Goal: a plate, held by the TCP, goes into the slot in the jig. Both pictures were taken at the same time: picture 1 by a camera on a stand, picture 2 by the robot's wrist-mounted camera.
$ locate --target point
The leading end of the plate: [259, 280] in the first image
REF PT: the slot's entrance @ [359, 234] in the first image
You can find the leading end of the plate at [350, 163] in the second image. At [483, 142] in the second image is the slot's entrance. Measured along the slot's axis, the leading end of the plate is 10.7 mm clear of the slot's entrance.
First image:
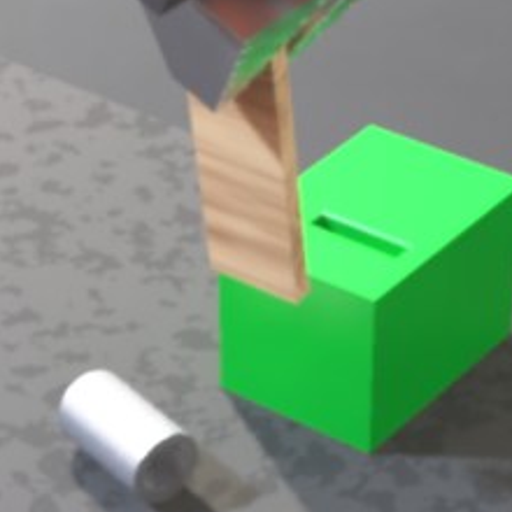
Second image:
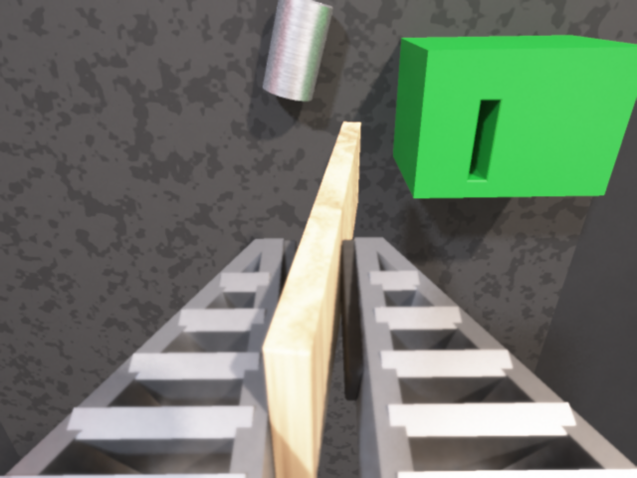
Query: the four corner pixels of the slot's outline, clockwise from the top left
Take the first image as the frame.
[308, 223], [323, 212], [410, 246], [396, 258]
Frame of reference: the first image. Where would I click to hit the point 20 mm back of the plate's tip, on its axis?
[251, 209]
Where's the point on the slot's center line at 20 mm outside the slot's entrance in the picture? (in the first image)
[361, 160]
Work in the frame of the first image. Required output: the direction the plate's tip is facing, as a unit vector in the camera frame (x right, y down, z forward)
[0.14, 0.70, 0.70]
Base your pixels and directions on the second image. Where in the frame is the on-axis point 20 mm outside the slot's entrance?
[509, 164]
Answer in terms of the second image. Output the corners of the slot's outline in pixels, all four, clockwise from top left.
[480, 100], [501, 100], [486, 180], [467, 180]
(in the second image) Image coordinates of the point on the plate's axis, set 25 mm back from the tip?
[343, 198]
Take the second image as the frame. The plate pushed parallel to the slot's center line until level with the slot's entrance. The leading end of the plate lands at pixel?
[348, 152]
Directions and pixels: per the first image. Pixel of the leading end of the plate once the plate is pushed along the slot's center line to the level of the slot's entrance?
[260, 320]
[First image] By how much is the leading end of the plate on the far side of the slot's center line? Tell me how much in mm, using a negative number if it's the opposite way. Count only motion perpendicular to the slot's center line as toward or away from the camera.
-34.9
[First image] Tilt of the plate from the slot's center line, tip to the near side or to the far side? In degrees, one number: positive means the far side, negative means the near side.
+7
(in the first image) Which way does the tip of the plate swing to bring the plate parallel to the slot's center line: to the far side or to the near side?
near side
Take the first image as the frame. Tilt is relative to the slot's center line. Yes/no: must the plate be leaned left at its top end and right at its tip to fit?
no
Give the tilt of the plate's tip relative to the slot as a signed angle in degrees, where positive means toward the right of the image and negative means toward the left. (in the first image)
+5°
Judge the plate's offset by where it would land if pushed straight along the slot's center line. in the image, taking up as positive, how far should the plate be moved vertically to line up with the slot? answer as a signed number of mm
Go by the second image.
+3.0 mm
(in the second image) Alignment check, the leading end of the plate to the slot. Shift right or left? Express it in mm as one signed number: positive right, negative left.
+41.2
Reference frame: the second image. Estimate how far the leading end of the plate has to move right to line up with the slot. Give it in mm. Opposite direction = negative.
+41.2
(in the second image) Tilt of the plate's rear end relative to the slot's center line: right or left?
left
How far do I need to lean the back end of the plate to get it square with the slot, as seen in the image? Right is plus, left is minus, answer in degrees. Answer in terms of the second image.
8°
